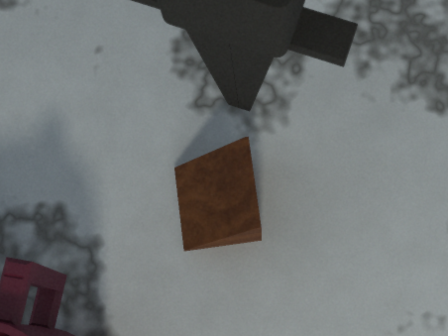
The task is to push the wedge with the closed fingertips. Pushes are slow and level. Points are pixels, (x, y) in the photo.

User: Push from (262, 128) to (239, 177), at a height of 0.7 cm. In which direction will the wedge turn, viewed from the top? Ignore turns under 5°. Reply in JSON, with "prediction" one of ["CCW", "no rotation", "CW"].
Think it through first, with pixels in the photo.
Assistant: In the photo, it goes mostly down.
The center of mass is at (227, 197).
The push's line passes through the center of mass.
Pushing down, through the center of mass, slides it with almost no turn.
Answer: {"prediction": "no rotation"}
